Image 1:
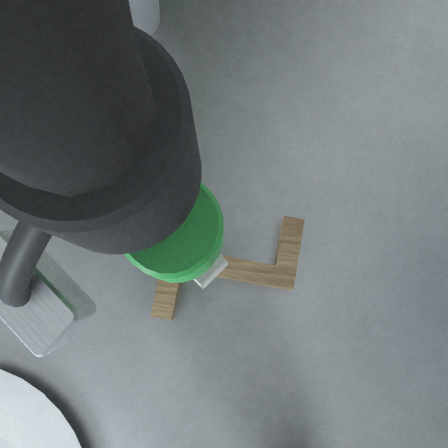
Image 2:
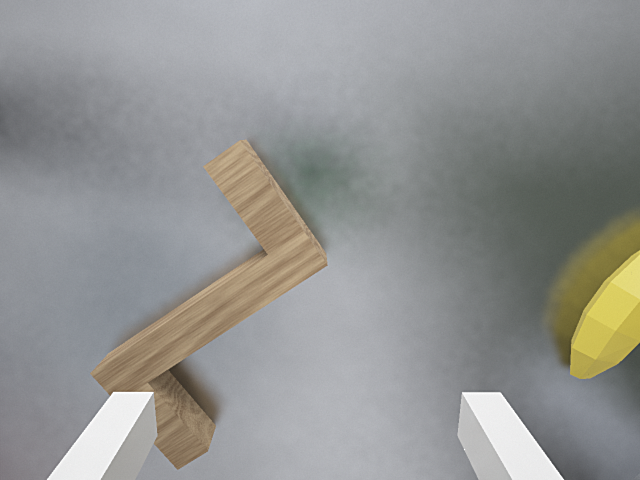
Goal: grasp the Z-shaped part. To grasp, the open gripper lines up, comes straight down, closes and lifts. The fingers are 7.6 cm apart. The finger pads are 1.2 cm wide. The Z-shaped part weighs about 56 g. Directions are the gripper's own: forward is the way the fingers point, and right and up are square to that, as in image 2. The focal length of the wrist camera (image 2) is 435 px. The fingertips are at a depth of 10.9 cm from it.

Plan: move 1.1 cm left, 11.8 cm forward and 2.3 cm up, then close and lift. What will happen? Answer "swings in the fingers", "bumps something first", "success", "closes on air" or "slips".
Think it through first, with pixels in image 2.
Open fingertips: [213, 225] and [365, 227]
Their height above the table: 0.3 cm
Way in: clear.
The fingers overlap it by 1.8 cm from their tips.
Width at the pads: 3.1 cm
Once gripped, the pads press on it head-on.
Weight: about 56 g
Center of mass: [210, 312], 5.7 cm horizontally from the middle of where it's gripped
The pads can hold that.
Answer: success
